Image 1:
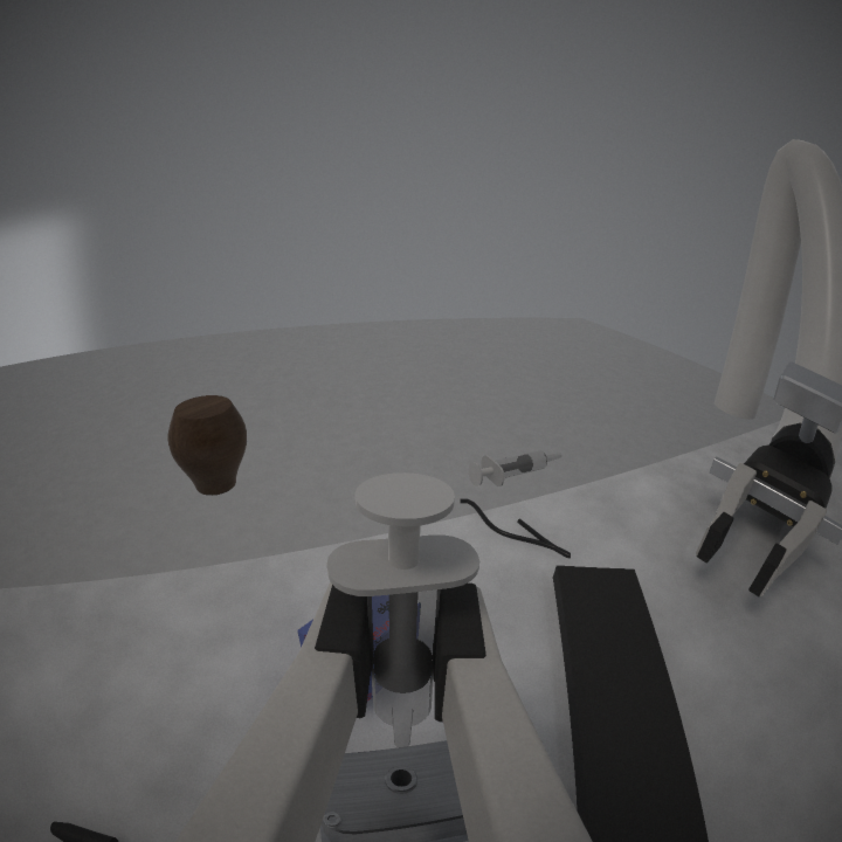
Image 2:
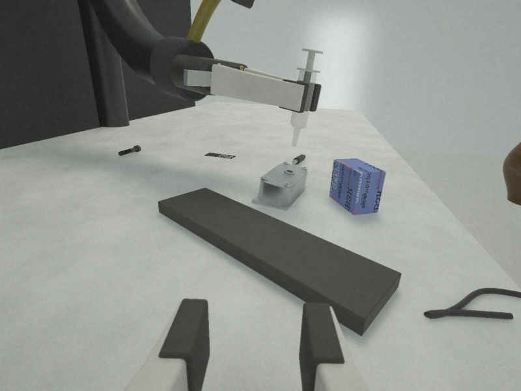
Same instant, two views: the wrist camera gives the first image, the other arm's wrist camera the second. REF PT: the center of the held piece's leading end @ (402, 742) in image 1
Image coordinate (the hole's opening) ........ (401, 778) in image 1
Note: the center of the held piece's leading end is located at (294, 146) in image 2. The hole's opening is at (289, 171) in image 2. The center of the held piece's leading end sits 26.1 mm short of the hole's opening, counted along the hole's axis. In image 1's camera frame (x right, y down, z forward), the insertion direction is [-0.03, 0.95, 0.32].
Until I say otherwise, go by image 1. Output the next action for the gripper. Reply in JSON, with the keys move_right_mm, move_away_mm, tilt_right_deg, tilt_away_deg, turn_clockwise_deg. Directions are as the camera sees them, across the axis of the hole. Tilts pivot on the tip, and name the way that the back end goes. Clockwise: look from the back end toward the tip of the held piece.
{"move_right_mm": -0.3, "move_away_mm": 0.3, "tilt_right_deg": 0, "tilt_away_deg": 0, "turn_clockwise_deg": 0}

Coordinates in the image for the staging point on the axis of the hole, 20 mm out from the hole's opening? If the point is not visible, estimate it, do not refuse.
(401, 750)

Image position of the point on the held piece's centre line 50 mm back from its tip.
(403, 627)

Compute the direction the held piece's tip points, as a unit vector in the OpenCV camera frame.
[-0.03, 0.95, 0.32]

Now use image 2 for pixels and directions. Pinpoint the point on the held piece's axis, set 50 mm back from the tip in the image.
(304, 91)

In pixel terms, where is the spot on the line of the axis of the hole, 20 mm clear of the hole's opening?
(293, 152)

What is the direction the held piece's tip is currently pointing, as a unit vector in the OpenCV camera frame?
[-0.15, 0.90, 0.41]

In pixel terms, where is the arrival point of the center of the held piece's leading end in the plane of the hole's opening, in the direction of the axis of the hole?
(289, 171)

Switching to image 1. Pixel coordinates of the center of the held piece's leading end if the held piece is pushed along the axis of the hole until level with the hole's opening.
(402, 778)
